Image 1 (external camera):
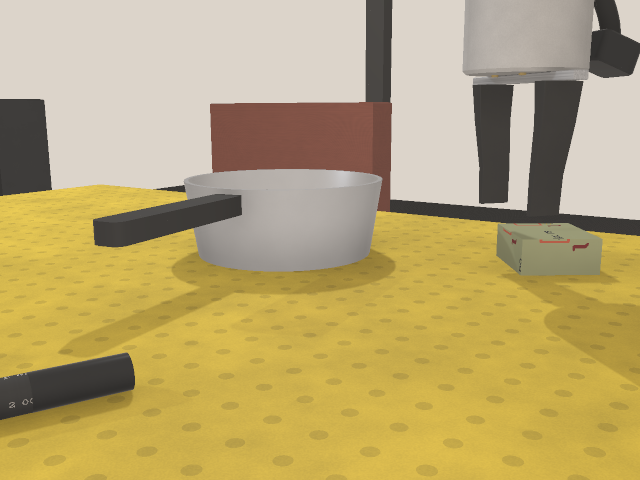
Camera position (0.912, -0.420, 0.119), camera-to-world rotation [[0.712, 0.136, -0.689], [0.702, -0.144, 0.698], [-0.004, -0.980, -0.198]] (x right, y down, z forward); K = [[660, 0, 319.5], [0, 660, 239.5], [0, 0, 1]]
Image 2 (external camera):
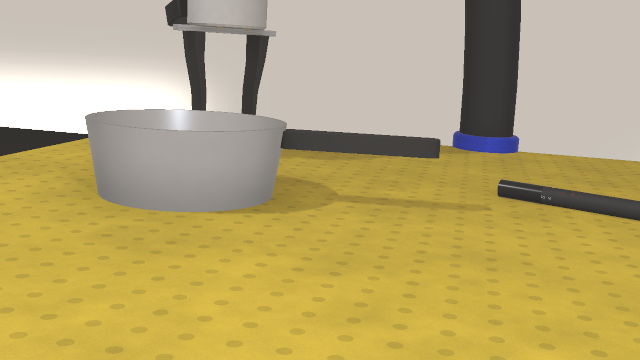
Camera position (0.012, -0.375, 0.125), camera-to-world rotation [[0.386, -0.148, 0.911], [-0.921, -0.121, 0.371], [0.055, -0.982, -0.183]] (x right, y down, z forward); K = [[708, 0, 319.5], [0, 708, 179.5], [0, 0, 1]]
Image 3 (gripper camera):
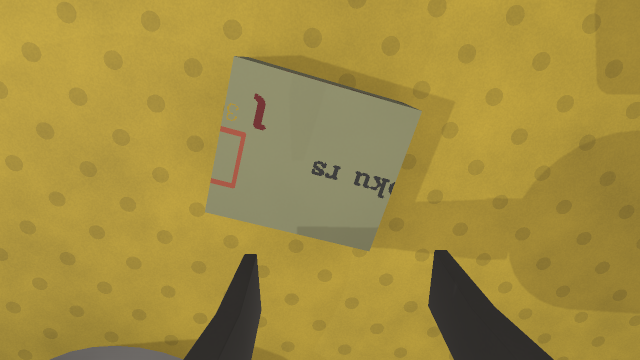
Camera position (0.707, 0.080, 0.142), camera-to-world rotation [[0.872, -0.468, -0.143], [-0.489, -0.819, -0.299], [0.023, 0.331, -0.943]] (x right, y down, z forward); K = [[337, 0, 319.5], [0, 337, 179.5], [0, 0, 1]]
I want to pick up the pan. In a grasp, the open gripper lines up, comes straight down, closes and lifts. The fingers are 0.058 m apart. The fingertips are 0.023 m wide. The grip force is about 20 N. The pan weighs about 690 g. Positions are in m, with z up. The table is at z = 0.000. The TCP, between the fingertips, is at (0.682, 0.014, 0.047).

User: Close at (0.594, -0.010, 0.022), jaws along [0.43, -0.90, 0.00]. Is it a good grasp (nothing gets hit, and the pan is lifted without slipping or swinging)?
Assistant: No
